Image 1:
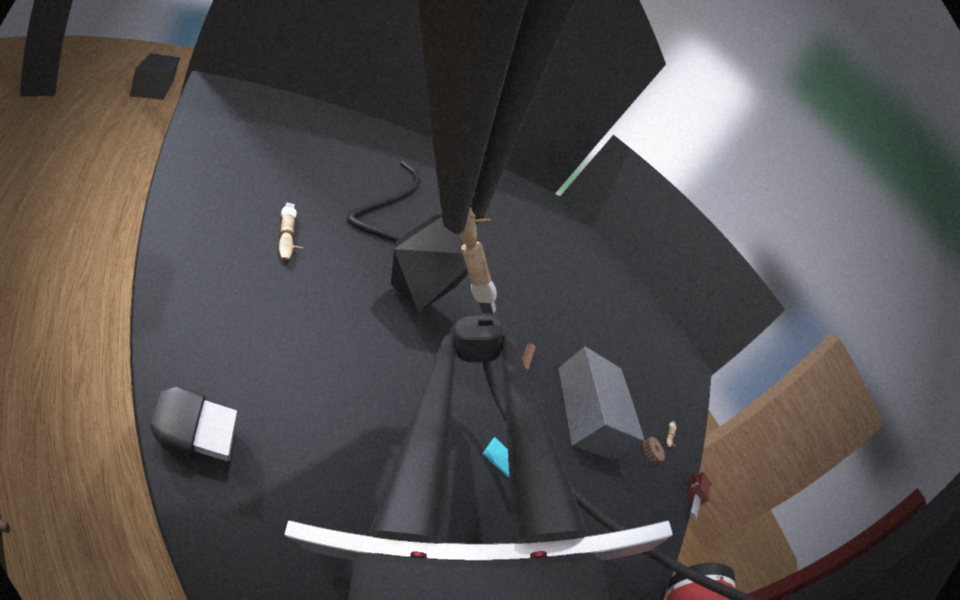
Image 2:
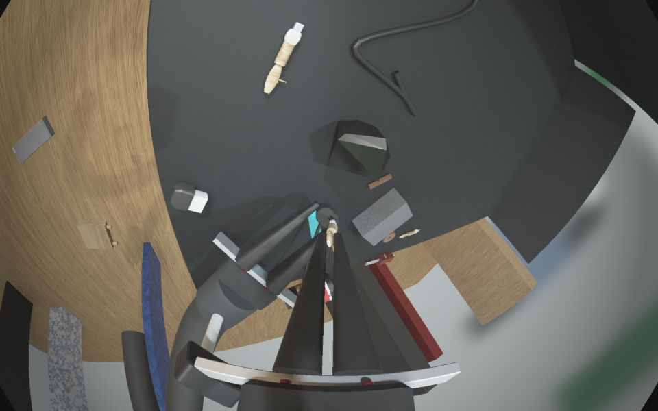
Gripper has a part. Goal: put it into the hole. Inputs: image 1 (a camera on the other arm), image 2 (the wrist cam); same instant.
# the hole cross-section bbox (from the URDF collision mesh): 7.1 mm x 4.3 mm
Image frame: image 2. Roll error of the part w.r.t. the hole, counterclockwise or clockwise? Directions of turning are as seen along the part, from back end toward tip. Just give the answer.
Clockwise

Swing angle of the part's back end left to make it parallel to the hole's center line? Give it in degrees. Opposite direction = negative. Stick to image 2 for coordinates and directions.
-6

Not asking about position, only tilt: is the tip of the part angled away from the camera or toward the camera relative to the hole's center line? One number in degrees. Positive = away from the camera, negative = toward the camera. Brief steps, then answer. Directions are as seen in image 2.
Tip at (334, 222)
50 mm back along its center line: (330, 238)
If it were straight, that would be at (340, 249)
The difference has a component of 11.8 px toward the camera
At about 1.18 px/mm, that's 11.8 / 1.18 = 10.0 mm
Its back end leans asin(10.0 / 50) = 12° that way, so its tip points away from the camera
Answer: 12

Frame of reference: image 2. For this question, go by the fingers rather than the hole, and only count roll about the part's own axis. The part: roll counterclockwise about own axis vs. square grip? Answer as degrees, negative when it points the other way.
17

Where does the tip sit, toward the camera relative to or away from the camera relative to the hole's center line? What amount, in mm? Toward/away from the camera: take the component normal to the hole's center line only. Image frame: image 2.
Away, 1.1 mm
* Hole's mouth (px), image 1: (485, 322)
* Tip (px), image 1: (489, 311)
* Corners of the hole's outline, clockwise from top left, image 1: (478, 320), (492, 319), (493, 325), (478, 325)
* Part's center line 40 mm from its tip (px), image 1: (469, 237)
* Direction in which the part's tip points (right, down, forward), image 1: [0.23, 0.80, 0.55]
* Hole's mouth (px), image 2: (331, 219)
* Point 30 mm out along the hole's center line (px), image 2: (334, 233)
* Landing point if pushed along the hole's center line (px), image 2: (333, 220)
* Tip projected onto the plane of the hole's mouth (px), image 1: (488, 321)

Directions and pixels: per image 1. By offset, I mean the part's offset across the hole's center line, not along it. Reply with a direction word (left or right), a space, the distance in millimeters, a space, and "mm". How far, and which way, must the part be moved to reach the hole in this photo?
left 1.6 mm

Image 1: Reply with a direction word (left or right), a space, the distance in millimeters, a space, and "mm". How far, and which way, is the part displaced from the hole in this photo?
right 1.6 mm
